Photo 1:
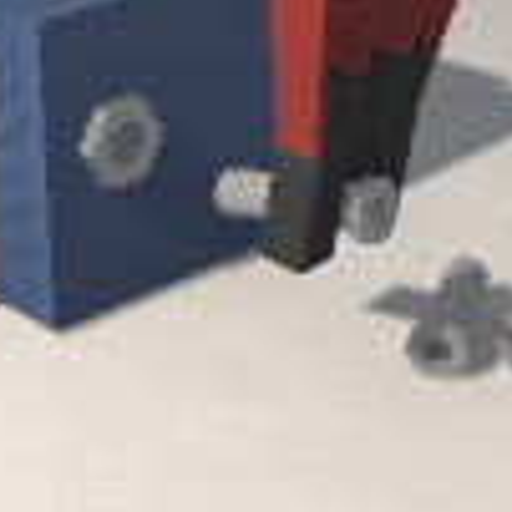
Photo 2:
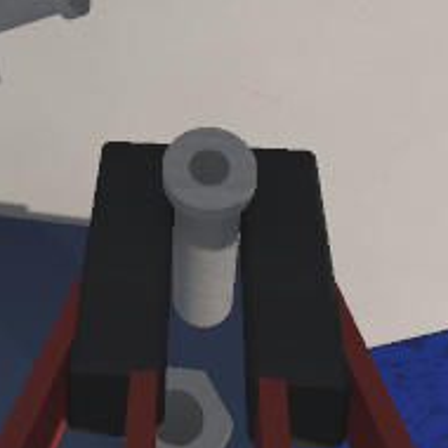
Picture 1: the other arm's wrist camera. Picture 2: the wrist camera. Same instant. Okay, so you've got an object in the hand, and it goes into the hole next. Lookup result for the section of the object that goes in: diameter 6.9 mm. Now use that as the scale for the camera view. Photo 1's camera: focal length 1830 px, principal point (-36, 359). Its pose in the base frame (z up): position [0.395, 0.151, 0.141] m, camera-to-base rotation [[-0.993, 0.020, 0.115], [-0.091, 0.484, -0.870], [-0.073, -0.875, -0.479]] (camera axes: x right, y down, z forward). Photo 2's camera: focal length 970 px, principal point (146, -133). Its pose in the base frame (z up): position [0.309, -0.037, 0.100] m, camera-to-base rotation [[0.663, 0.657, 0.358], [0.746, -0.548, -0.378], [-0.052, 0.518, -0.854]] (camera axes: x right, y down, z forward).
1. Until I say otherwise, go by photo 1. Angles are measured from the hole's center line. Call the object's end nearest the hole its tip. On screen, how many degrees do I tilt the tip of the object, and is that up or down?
11.3°, up
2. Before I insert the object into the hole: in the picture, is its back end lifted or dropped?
Lifted
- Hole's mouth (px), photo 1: (128, 144)
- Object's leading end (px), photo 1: (231, 191)
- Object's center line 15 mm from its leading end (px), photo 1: (312, 202)
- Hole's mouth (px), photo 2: (175, 416)
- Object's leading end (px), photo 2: (202, 297)
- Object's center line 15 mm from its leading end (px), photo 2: (206, 229)
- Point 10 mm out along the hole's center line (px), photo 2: (186, 371)
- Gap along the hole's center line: 2.3 cm
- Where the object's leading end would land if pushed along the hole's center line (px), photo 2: (175, 408)
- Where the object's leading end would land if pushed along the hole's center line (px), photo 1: (128, 150)
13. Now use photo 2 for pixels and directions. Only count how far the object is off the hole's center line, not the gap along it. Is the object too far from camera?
Yes
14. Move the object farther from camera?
No
